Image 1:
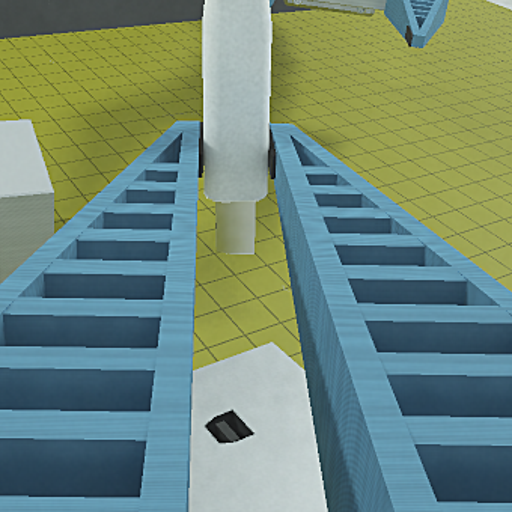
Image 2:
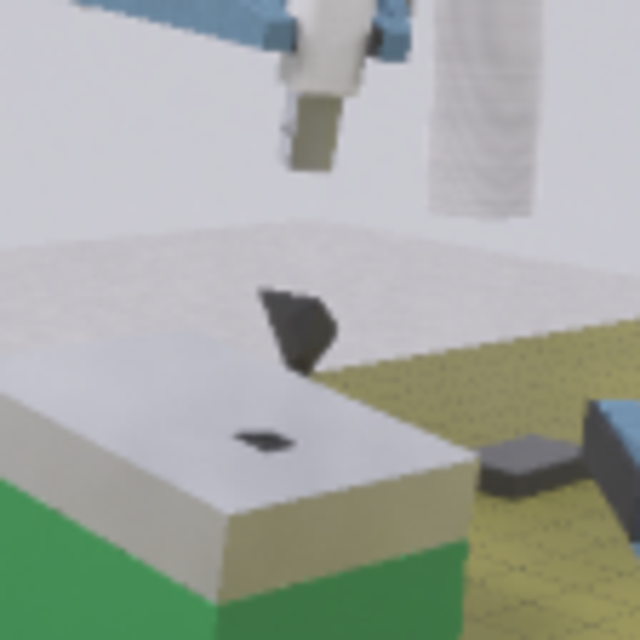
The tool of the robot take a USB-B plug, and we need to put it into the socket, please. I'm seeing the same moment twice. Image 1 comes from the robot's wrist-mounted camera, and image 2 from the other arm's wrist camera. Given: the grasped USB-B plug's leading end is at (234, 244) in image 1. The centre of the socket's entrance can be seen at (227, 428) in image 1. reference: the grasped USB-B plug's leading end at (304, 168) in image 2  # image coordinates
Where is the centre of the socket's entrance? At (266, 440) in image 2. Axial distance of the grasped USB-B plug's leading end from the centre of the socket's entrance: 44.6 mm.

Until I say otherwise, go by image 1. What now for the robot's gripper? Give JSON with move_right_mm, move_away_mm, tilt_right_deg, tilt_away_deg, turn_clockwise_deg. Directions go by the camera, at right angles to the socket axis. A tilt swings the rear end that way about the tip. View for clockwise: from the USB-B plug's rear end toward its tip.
{"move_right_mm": 0.2, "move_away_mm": 0.1, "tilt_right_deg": 2, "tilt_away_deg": 2, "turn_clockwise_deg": -31}
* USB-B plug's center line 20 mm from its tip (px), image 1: (235, 149)
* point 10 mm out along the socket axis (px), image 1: (229, 390)
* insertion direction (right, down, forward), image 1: [-0.03, 0.93, 0.36]
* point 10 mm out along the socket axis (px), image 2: (274, 382)
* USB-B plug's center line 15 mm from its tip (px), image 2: (320, 69)
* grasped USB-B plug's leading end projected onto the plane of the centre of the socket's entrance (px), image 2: (266, 440)
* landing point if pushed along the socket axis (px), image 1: (227, 428)
